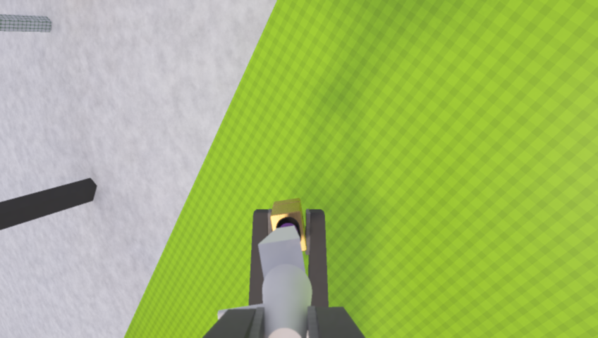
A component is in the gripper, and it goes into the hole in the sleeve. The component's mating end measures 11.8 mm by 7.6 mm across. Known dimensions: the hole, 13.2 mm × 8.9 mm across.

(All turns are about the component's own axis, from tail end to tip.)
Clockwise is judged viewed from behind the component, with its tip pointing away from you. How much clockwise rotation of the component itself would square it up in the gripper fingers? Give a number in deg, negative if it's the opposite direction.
+8
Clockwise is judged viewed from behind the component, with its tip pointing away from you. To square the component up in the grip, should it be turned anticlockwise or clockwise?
Clockwise
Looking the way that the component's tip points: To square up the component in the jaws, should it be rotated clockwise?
Yes
